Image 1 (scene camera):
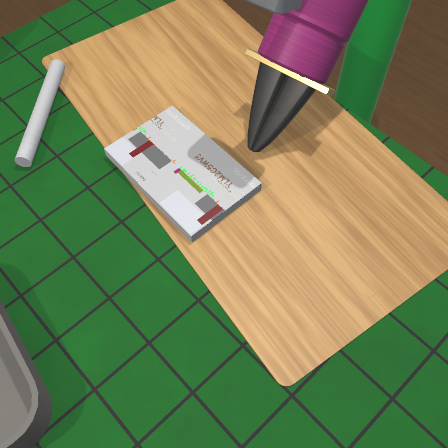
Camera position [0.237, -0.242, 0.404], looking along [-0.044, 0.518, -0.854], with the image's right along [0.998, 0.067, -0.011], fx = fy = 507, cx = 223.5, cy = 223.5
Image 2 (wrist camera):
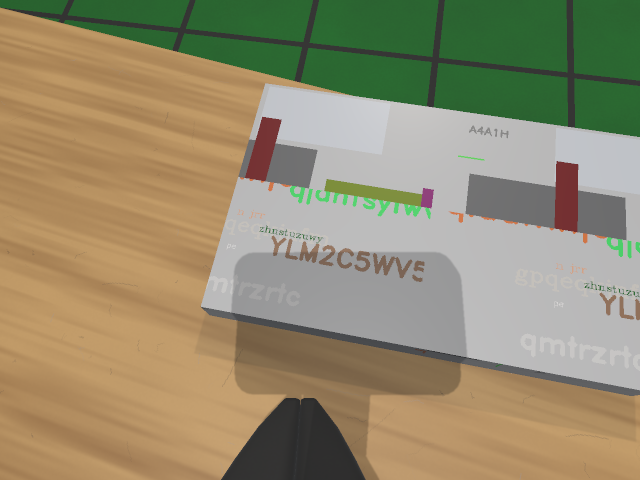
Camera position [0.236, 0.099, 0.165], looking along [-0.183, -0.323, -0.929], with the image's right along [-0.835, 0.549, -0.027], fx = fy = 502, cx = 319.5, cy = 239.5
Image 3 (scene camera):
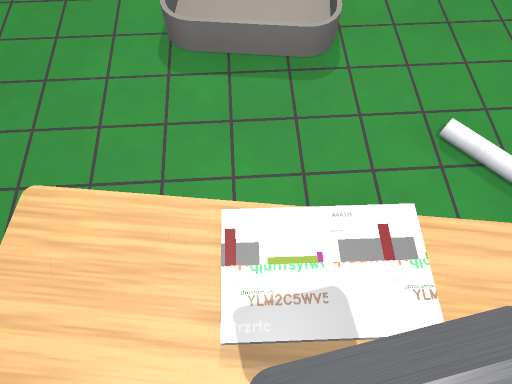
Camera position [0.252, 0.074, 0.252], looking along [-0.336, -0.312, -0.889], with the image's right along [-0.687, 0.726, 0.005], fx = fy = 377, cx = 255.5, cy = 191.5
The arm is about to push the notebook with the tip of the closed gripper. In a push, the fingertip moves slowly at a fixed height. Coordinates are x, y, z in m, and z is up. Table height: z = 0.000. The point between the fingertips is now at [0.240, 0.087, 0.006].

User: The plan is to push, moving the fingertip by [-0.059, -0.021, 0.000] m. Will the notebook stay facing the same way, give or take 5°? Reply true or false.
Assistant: true

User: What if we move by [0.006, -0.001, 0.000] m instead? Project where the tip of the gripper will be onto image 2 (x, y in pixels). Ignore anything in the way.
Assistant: [282, 418]

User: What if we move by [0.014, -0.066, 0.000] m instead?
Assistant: [160, 264]
